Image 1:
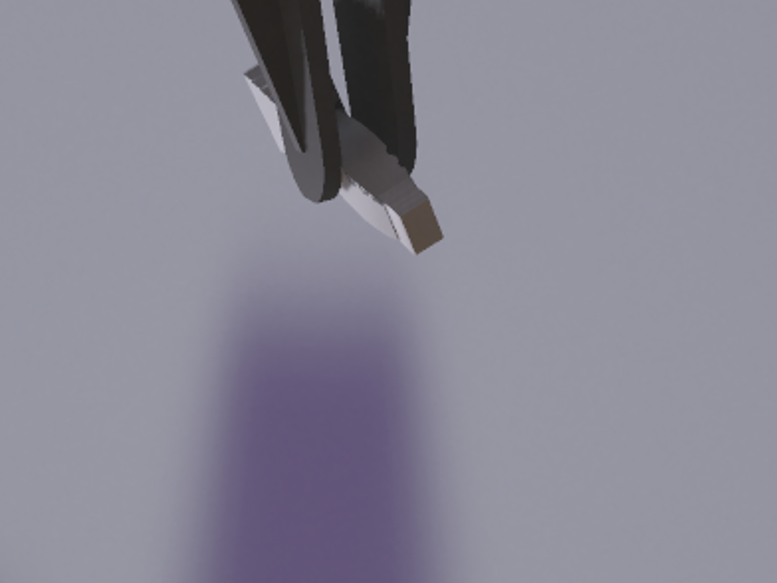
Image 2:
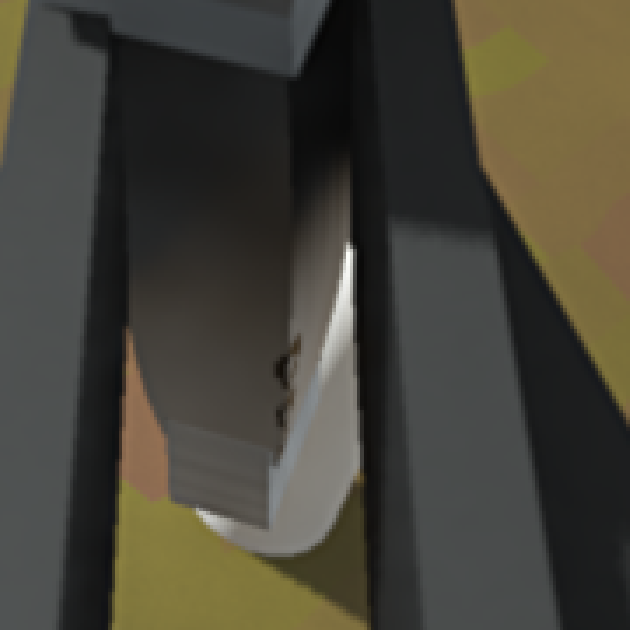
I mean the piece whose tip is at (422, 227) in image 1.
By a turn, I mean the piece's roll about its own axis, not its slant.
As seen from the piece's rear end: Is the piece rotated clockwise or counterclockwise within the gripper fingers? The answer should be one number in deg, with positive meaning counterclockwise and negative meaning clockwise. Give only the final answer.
-19
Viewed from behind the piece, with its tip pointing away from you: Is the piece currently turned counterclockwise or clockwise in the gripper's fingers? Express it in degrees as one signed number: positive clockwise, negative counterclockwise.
19
